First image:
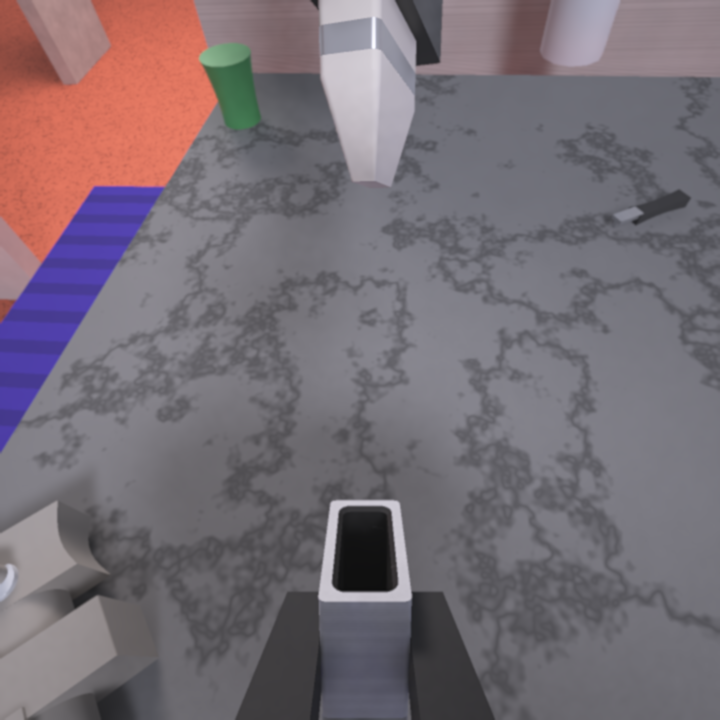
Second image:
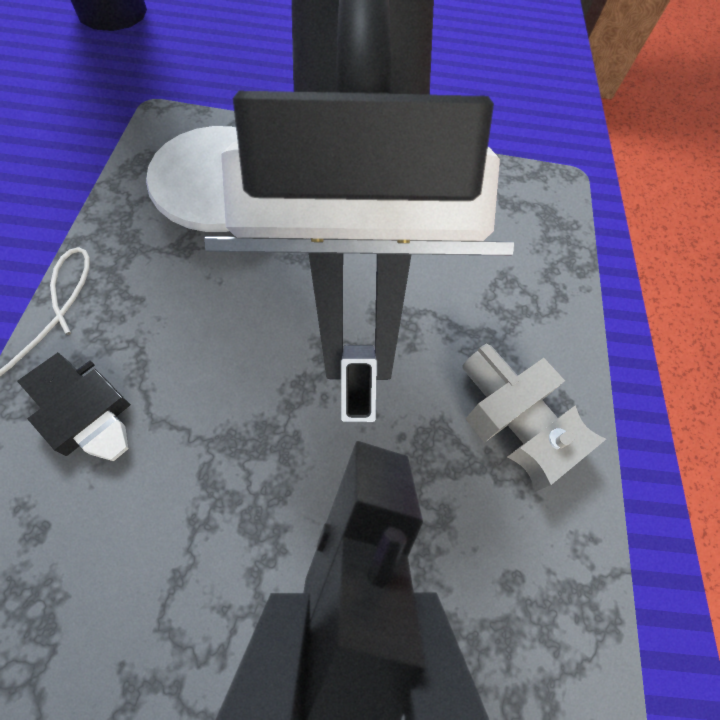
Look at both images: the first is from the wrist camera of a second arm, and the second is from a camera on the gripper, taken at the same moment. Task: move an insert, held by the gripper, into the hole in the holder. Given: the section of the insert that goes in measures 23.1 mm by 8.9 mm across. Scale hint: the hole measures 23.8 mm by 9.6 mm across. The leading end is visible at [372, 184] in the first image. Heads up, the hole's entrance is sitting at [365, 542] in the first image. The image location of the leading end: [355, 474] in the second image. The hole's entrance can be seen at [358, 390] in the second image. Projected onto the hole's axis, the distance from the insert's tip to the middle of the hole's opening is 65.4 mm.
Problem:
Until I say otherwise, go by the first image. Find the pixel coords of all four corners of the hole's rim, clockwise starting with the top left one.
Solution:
[343, 507], [387, 507], [393, 588], [336, 588]
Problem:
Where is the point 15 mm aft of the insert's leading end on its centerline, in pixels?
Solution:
[372, 83]
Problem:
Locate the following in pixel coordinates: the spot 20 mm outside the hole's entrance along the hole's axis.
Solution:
[365, 448]
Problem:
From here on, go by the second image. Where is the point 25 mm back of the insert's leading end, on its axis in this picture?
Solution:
[354, 523]
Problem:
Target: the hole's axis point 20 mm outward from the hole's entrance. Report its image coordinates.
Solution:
[358, 407]
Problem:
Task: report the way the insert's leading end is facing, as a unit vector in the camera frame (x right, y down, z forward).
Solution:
[-0.02, -0.27, 0.96]
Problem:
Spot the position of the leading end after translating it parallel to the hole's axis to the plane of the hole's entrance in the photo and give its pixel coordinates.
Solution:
[355, 401]
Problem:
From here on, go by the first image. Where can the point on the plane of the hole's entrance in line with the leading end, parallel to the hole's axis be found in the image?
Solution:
[371, 527]
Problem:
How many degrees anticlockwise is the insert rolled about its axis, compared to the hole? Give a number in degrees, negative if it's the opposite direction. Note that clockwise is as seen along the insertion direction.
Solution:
-18
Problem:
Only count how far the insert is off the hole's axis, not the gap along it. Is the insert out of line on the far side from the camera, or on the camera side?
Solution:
On the far side from the camera, 4.9 mm.
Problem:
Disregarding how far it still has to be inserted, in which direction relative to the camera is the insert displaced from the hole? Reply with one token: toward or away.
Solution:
away
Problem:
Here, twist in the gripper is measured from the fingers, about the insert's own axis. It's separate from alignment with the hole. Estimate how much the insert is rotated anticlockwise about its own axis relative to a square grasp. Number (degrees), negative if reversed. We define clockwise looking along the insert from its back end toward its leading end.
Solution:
-18
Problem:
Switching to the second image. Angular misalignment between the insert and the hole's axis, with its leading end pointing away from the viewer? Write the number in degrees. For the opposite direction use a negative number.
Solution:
0
